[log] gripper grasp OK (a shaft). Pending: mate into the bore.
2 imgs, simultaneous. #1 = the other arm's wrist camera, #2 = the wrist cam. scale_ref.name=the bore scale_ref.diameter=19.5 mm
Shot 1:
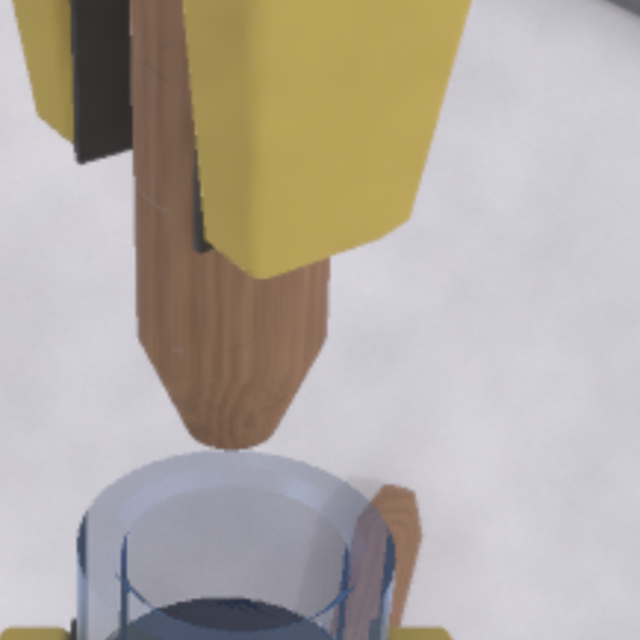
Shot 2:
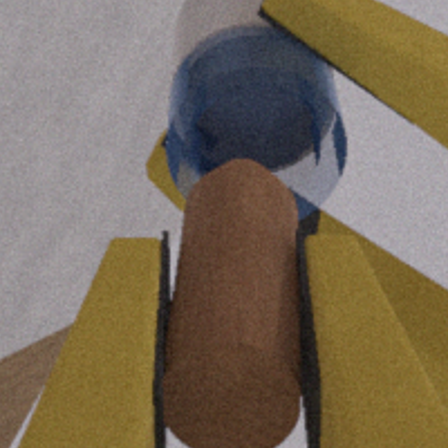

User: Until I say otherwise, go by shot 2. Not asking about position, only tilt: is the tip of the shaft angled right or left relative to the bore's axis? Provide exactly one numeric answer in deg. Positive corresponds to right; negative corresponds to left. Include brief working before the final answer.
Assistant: Tip at (242, 181)
30 mm back along its center line: (235, 303)
If it were straight, that would be at (248, 301)
The difference has a component of 12.8 px left
At about 8.37 px/mm, that's 12.8 / 8.37 = 1.5 mm
Its back end leans asin(1.5 / 30) = 3° that way, so its tip points right
=> 3
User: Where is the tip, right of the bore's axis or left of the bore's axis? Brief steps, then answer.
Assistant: Tip at (242, 181), bore at (256, 150)
Gap along the axis ≈ 10.7 mm
Pushed straight in, it lands at (241, 147)
Its miss has a component of 15.2 px left
Scale that way ≈ 6.74 px/mm
Offset = 15.2 / 6.74 = 2.3 mm
=> left
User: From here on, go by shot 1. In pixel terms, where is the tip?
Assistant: (231, 425)
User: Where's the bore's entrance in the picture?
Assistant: (236, 543)
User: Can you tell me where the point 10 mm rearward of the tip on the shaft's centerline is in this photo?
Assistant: (232, 320)
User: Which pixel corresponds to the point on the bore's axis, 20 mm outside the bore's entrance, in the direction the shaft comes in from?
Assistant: (248, 344)
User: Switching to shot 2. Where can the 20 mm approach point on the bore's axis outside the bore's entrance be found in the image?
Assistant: (261, 218)
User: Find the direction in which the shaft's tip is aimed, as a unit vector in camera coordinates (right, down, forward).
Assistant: [0.06, -0.36, 0.93]
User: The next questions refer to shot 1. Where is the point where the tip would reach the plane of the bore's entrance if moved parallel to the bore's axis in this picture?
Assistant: (225, 527)
